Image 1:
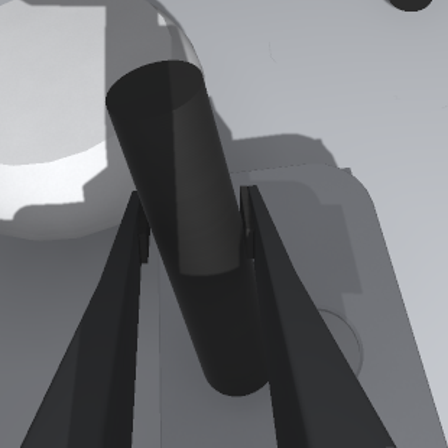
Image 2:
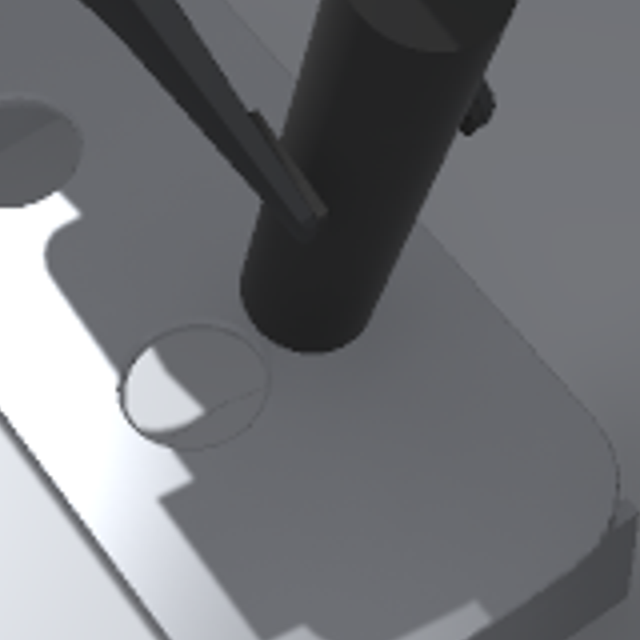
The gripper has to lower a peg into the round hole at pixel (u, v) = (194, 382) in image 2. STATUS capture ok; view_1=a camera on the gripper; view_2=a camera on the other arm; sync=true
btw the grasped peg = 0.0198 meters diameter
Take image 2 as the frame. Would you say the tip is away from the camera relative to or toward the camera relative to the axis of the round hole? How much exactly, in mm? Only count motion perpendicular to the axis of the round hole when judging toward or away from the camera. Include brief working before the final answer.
Image 2: tip at (308,290), round hole at (194,382)
Image 1: tip at (239,357), round hole at (319,347)
Let g be the gap along the axis, d the offset away from image 2's camera, and s the offset to the right in image 2
s ≈ 18.8 mm
In image 2 it looks 8.5 mm out along the axis: 0.52 g + 0.85 d - 0.05 s = 8.5
In image 1 it looks -5.2 mm out along the axis: 0.33 g - 0.93 d + 0.14 s = -5.2
Solving: g = 2.8 mm, d = 9.4 mm
Final answer: 9.4 mm away
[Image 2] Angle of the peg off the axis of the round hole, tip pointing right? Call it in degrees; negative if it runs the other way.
-12
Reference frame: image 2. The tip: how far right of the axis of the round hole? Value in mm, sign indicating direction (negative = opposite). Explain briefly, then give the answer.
Tip at (308,290), round hole at (194,382)
Gap along the axis ≈ 3.0 mm
Pushed straight in, it lands at (309,301)
Its miss has a component of 130.5 px right
Scale that way ≈ 6.93 px/mm
Offset = 130.5 / 6.93 = 18.8 mm
Final answer: 18.8
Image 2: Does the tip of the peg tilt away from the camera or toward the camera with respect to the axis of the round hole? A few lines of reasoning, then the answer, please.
Tip at (308,290)
50 mm back along its center line: (369,126)
If it were straight, that would be at (270,65)
The difference has a component of 68.2 px toward the camera
At about 6.63 px/mm, that's 68.2 / 6.63 = 10.3 mm
Its rear end leans asin(10.3 / 50) = 12° that way, so its tip points away from the camera
Final answer: Away
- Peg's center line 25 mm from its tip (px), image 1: (218,292)
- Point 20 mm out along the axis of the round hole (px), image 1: (321,316)
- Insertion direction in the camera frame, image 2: [0.01, 0.42, 0.91]
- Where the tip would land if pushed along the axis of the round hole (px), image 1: (240,361)
